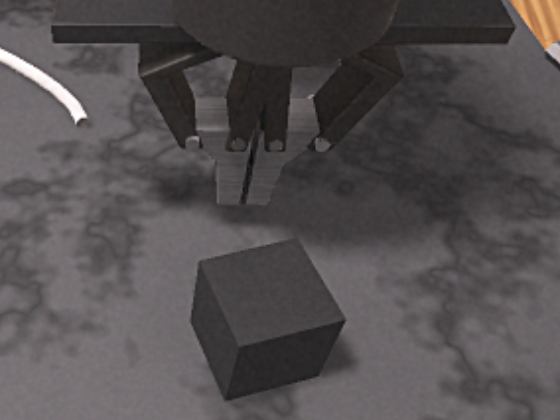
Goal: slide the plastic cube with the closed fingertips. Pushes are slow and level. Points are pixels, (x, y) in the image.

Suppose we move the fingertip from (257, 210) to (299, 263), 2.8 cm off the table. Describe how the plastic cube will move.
It slides, and turns clockwise by about 30° (seen from above).

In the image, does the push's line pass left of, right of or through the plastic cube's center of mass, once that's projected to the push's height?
Right of it

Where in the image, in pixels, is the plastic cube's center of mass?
(260, 320)

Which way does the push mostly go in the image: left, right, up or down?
down
